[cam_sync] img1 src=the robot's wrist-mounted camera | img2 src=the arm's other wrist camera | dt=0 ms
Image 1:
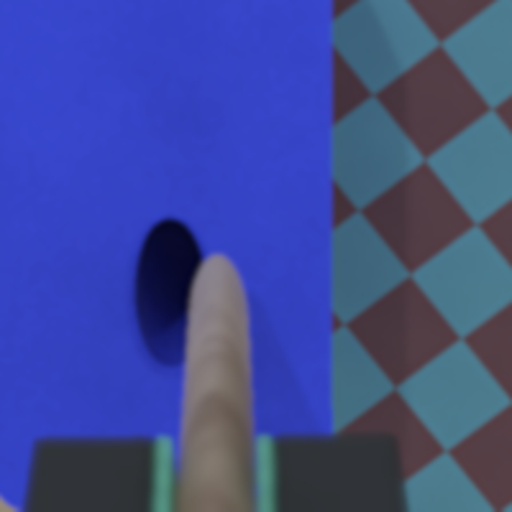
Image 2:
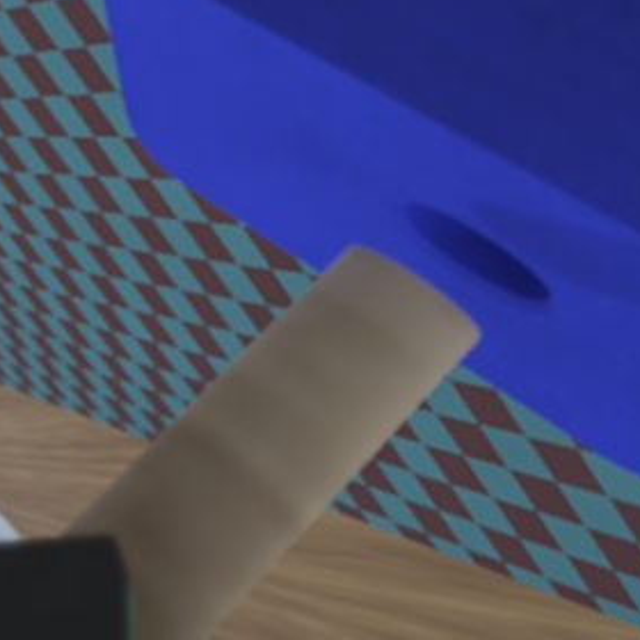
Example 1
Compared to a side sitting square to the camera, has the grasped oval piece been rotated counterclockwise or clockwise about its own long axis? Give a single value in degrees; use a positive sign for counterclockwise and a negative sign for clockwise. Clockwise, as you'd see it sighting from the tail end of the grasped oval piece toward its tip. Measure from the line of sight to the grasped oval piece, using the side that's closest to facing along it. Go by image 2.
20
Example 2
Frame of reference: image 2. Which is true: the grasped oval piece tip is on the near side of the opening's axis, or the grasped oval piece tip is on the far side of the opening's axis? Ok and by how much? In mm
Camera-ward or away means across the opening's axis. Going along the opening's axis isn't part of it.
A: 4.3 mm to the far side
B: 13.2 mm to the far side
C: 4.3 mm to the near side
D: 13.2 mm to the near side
C
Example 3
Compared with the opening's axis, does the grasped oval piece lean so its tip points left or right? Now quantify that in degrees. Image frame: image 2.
right, 2°
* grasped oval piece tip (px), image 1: [218, 325]
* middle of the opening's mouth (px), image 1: [170, 295]
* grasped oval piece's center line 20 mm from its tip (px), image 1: [218, 414]
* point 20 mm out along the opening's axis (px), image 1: [156, 381]
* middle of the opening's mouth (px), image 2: [469, 255]
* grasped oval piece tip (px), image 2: [412, 291]
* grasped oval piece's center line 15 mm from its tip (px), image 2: [287, 421]
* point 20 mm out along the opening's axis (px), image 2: [321, 426]
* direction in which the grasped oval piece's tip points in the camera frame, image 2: [0.72, -0.59, 0.37]
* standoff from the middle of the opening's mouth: 8.1 mm
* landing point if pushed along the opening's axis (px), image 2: [471, 223]
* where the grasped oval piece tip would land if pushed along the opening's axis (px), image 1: [220, 293]
